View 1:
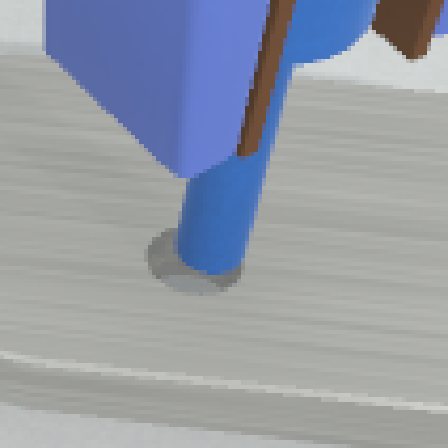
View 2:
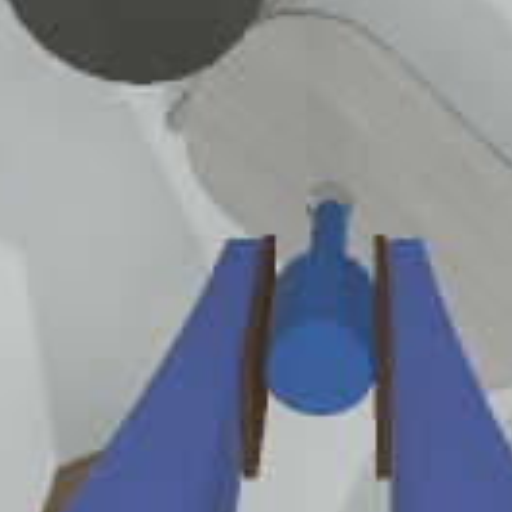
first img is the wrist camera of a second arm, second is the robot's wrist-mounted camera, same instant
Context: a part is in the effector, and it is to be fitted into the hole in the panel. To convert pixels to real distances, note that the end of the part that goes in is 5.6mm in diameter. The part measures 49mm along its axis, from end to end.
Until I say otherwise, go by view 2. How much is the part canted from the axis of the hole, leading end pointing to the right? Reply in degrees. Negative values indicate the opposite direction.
4
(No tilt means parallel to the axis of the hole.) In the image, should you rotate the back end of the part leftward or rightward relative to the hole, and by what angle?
Rightward, 4°
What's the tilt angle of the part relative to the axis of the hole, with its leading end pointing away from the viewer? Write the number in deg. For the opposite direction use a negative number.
-5
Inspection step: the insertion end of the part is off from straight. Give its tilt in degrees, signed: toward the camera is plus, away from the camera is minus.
5°
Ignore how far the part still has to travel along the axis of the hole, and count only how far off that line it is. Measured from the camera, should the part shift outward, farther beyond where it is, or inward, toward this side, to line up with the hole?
Inward
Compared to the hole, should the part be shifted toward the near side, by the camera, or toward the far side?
Toward the near side, 1.2 mm.
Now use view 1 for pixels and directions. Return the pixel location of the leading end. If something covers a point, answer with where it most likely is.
[208, 252]
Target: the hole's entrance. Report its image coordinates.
[194, 260]
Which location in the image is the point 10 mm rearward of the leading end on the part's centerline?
[228, 168]
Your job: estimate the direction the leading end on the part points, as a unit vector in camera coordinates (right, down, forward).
[-0.03, 0.61, 0.79]
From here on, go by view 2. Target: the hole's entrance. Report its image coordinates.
[329, 203]
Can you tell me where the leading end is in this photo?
[330, 214]
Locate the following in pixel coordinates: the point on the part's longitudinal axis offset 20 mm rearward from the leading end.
[326, 268]
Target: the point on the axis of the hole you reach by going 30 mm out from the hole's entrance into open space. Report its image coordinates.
[337, 267]
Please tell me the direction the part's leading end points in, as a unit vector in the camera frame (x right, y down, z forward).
[0.00, -0.44, 0.90]
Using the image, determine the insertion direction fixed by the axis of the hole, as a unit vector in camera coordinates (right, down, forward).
[-0.07, -0.35, 0.94]
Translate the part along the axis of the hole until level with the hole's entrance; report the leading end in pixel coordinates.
[329, 210]
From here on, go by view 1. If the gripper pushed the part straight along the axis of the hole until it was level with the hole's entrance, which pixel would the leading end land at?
[205, 269]
